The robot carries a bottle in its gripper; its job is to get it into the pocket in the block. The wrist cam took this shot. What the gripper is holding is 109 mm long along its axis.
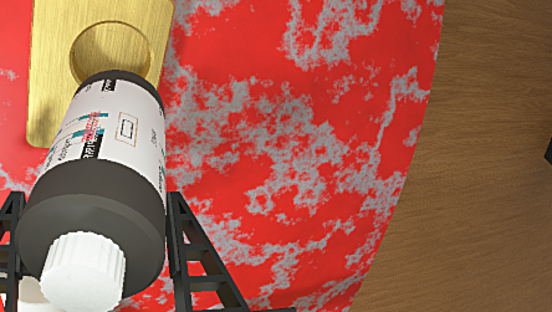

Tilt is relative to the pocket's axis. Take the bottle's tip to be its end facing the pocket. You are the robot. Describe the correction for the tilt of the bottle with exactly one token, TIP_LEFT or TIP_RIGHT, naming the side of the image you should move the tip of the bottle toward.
TIP_LEFT
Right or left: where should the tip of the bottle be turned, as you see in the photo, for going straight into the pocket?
left
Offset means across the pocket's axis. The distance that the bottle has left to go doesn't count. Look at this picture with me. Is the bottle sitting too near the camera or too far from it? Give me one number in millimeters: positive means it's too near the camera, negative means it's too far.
-5.1 mm
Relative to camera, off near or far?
Far
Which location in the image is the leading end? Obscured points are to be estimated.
[117, 111]
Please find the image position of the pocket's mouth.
[111, 61]
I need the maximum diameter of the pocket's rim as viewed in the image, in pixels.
79
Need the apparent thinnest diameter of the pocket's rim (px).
73
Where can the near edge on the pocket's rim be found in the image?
[108, 23]
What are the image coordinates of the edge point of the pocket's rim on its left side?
[72, 64]
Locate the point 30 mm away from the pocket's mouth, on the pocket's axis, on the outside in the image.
[113, 79]
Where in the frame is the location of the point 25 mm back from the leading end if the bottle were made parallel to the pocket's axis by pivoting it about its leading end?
[119, 137]
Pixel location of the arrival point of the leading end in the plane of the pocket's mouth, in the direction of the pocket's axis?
[114, 68]
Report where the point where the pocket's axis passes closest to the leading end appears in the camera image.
[114, 102]
